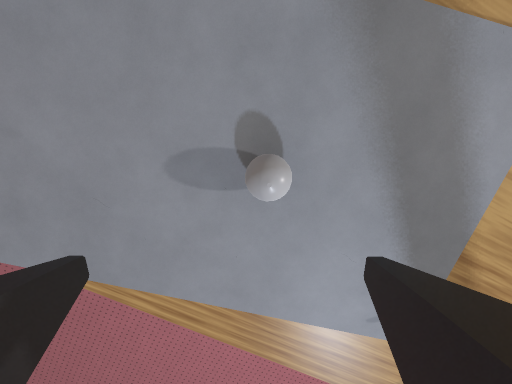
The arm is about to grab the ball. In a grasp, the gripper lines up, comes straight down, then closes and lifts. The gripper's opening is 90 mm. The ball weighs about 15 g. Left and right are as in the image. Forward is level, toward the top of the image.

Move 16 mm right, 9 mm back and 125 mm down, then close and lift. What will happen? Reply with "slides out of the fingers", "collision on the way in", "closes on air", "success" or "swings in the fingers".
success
